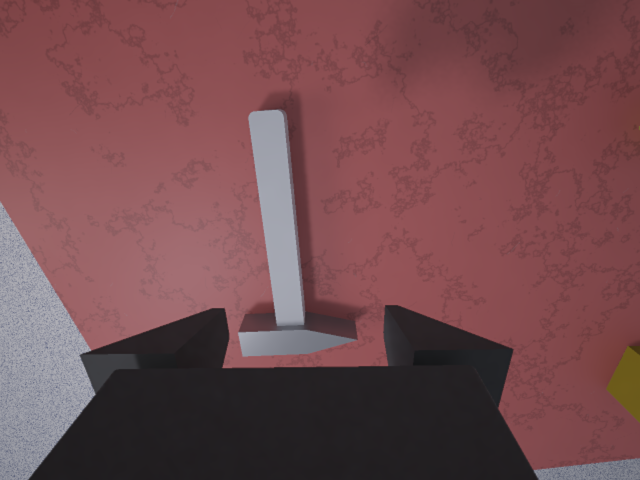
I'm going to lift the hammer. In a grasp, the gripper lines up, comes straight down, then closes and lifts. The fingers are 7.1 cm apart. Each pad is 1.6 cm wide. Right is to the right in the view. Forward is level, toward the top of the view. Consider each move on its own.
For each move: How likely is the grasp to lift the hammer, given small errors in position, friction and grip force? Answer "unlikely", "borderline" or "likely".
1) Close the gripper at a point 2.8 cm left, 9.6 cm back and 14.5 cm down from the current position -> borderline
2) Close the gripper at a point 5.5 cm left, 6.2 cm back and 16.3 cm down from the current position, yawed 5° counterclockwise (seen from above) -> unlikely
